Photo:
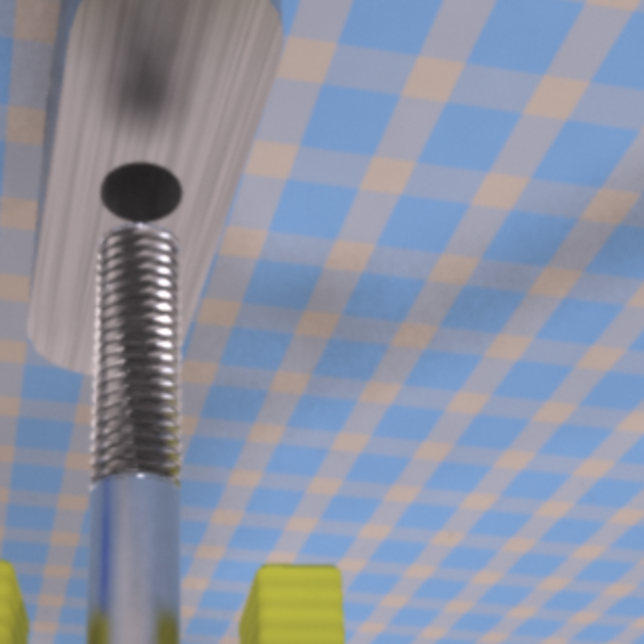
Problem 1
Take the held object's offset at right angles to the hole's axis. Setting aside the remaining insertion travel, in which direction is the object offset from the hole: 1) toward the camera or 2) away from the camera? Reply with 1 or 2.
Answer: 1
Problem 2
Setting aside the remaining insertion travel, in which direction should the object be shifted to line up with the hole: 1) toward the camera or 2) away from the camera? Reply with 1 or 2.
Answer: 2
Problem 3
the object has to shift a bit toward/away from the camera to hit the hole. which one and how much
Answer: away, 4.1 mm
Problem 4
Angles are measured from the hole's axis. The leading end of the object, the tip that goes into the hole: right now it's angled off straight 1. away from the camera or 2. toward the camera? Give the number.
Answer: 2
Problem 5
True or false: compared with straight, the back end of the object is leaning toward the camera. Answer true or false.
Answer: false
